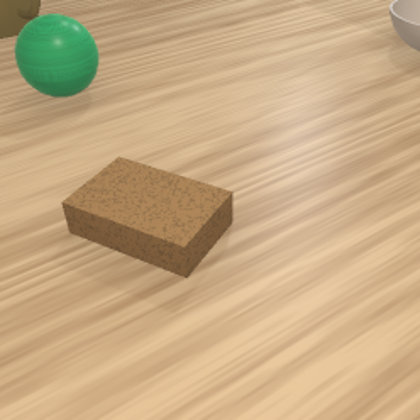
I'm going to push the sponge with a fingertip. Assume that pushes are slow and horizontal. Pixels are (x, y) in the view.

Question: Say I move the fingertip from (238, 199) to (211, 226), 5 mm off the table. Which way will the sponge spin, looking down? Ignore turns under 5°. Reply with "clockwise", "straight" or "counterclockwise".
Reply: clockwise
